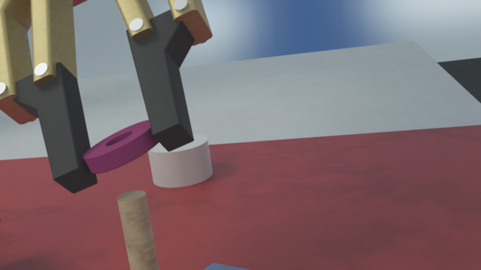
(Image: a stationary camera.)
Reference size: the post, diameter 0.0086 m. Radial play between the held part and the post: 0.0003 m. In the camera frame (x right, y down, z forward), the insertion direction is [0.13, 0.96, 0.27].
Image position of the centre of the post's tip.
(131, 195)
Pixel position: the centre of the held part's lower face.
(127, 153)
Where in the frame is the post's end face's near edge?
(132, 200)
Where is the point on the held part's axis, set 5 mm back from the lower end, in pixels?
(119, 139)
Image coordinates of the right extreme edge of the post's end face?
(145, 192)
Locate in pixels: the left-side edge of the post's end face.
(116, 198)
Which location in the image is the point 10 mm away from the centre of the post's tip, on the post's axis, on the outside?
(125, 163)
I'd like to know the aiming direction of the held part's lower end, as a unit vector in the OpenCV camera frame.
[0.42, 0.87, 0.26]
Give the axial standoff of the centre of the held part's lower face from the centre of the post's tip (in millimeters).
11.7
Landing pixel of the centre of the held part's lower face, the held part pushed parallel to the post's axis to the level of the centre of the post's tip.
(134, 190)
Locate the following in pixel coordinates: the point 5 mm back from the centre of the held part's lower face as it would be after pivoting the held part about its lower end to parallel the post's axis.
(124, 137)
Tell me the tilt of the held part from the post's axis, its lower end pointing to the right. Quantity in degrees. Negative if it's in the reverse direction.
+17
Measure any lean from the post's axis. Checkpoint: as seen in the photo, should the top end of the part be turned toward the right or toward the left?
right
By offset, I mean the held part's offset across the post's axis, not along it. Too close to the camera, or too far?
Too far.
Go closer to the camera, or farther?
Closer.
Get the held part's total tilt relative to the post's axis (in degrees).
17
